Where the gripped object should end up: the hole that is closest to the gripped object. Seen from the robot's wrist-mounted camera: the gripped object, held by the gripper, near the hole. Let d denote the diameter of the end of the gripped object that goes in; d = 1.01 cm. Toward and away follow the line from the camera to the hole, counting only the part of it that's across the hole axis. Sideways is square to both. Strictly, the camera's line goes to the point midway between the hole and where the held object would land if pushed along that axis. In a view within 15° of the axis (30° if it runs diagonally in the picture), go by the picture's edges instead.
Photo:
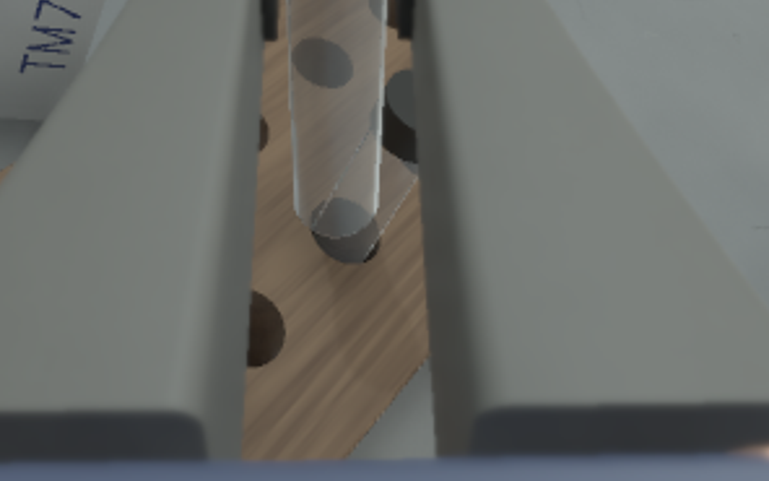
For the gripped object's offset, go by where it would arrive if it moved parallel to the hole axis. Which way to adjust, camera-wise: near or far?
Far.

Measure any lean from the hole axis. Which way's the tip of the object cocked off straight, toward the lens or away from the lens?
Away

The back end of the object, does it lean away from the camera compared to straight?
No

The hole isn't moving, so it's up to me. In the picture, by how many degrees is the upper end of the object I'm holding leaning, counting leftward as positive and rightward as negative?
18°

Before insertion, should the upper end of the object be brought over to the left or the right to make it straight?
right

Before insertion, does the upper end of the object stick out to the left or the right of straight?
left
